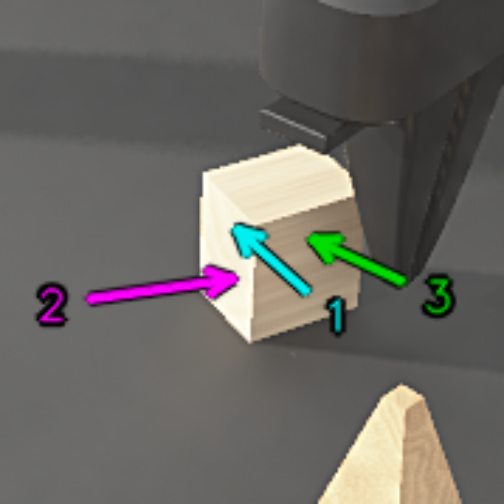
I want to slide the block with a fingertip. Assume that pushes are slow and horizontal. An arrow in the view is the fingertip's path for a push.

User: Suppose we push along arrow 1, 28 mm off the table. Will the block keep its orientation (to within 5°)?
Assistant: No.
